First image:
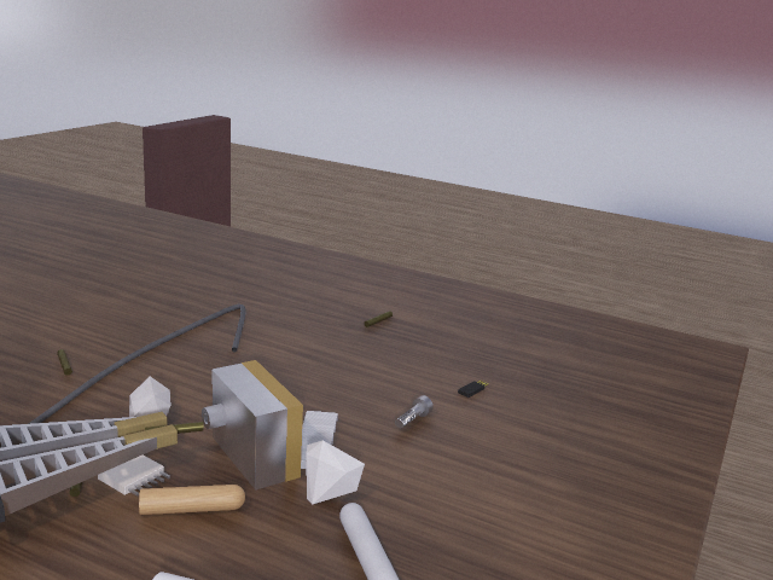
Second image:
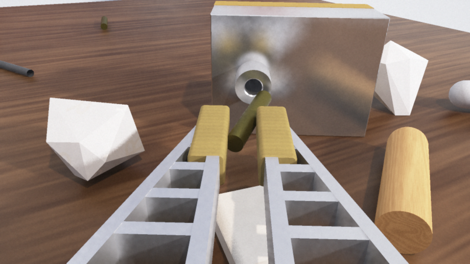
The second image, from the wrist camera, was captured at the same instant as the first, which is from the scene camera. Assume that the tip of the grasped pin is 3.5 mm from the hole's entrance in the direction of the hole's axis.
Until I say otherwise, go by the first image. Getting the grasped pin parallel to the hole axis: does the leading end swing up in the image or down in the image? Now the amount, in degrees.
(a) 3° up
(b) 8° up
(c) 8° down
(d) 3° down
b
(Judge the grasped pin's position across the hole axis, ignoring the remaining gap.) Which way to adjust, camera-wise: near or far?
Far.
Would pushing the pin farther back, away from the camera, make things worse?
No
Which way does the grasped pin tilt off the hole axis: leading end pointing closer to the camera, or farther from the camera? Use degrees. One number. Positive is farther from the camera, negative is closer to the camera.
-15
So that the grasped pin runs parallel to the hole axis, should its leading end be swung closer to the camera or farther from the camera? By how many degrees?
15° farther
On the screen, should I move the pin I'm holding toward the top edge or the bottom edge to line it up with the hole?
top
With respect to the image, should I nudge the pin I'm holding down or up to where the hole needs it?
up
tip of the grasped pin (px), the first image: (203, 426)
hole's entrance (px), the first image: (205, 418)
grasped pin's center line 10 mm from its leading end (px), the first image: (188, 427)
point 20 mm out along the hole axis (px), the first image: (177, 425)
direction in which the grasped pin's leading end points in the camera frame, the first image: [0.96, -0.06, 0.28]
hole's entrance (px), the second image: (253, 87)
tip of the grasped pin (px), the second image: (263, 97)
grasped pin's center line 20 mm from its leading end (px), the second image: (249, 119)
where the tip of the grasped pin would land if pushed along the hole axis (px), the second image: (263, 94)
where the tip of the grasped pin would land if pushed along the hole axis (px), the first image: (208, 425)
